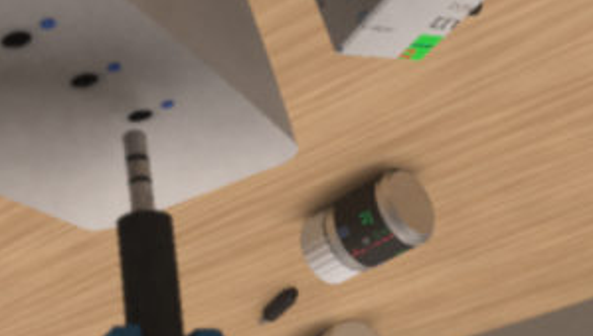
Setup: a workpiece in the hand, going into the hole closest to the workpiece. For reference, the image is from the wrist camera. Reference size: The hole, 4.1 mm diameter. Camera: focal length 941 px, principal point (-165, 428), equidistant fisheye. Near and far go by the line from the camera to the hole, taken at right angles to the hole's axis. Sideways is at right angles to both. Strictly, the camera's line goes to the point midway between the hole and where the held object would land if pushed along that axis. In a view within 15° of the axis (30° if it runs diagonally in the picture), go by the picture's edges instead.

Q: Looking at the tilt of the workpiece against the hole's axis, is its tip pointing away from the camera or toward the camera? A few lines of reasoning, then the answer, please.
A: Tip at (133, 133)
30 mm back along its center line: (154, 329)
If it were straight, that would be at (179, 328)
The difference has a component of 2.6 px toward the camera
At about 1.72 px/mm, that's 2.6 / 1.72 = 1.5 mm
Its tail end leans asin(1.5 / 30) = 3° that way, so its tip points away from the camera
=> Away
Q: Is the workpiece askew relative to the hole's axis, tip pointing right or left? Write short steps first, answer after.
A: Tip at (133, 133)
30 mm back along its center line: (154, 329)
If it were straight, that would be at (179, 328)
The difference has a component of 24.5 px left
At about 7.21 px/mm, that's 24.5 / 7.21 = 3.4 mm
Its tail end leans asin(3.4 / 30) = 7° that way, so its tip points right
=> Right
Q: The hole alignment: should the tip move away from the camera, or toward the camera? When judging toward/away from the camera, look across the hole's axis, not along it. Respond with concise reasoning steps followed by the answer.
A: Tip at (133, 133), hole at (140, 115)
Gap along the axis ≈ 4.2 mm
Pushed straight in, it lands at (127, 108)
Its miss has a component of 9.5 px toward the camera
Scale that way ≈ 2.98 px/mm
Offset = 9.5 / 2.98 = 3.2 mm
=> Away
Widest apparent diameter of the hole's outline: 27 px
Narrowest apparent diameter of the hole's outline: 12 px
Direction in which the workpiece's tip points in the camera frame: [0.01, -0.98, 0.19]
